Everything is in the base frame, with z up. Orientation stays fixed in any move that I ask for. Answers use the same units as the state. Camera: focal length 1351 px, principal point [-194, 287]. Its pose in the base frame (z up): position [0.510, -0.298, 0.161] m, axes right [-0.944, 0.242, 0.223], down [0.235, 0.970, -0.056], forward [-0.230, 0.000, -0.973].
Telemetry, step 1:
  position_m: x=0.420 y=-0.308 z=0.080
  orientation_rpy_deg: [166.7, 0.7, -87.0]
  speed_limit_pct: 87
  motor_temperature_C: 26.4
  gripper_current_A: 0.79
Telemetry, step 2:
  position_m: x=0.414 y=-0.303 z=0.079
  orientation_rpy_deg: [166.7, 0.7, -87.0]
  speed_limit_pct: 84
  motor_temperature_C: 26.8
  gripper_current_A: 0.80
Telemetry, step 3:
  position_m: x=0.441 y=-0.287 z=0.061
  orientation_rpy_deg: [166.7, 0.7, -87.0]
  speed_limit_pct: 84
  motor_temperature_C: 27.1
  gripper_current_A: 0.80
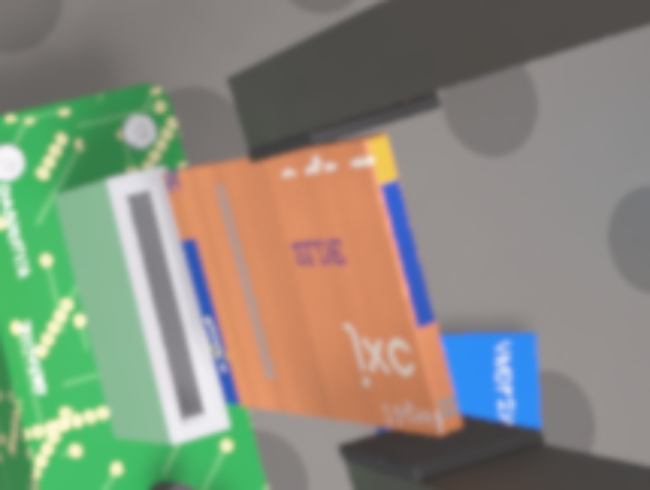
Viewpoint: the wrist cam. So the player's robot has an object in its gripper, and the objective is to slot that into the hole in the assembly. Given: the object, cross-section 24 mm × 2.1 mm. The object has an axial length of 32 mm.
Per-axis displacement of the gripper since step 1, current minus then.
x=0.021 y=0.021 z=-0.019

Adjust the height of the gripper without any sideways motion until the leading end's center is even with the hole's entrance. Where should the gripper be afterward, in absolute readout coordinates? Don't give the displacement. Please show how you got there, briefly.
Now at x=0.441 y=-0.287 z=0.061
Move by x=0.000 y=0.000 z=-0.008
x: 0.441 + 0.000 = 0.441
y: -0.287 + 0.000 = -0.287
z: 0.061 - 0.008 = 0.053
Answer: x=0.441 y=-0.287 z=0.053
